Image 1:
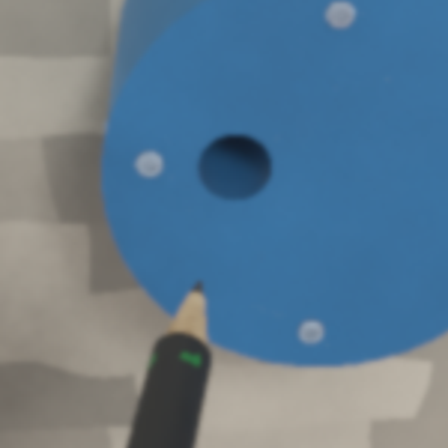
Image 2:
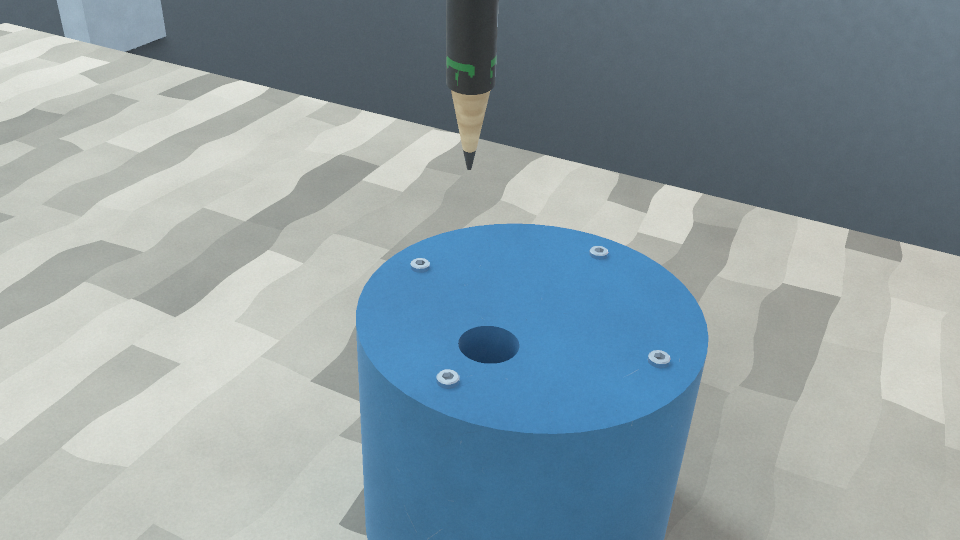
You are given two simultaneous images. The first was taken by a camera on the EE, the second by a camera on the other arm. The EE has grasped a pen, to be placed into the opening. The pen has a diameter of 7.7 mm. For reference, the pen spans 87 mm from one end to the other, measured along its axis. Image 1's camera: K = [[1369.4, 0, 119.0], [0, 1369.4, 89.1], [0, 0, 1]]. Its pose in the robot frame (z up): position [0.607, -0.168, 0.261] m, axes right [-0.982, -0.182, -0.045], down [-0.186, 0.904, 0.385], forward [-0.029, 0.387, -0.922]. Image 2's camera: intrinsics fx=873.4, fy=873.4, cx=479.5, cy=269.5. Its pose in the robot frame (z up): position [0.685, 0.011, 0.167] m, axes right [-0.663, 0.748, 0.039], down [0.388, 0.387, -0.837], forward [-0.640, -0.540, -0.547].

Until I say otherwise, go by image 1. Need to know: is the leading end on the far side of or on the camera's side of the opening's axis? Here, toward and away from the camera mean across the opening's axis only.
camera's side

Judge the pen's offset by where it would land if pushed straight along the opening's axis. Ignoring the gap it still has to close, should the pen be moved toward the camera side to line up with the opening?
No

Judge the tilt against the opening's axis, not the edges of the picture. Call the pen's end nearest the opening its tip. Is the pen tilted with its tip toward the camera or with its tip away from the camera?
It's tilted 3° with its tip toward the camera.

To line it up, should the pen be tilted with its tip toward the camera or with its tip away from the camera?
Tilt it 3° with its tip away from the camera.

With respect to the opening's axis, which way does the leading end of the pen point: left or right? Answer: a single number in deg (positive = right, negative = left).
8
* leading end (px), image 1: [199, 282]
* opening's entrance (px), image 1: [235, 167]
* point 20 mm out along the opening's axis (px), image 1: [239, 226]
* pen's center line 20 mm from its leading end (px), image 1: [177, 375]
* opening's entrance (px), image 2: [488, 344]
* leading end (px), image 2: [469, 168]
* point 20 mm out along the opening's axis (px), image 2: [493, 258]
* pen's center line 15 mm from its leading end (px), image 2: [470, 89]
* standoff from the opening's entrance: 40.1 mm
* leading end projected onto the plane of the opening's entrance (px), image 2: [462, 356]
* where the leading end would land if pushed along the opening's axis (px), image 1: [197, 154]

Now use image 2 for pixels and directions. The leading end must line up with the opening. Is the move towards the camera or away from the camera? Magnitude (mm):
4.2 mm away

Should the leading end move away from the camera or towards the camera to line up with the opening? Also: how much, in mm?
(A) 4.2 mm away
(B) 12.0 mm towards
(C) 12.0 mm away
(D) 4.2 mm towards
A

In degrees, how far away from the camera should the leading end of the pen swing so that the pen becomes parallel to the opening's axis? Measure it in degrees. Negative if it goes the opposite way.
-9

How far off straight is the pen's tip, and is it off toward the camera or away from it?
9°, away from the camera
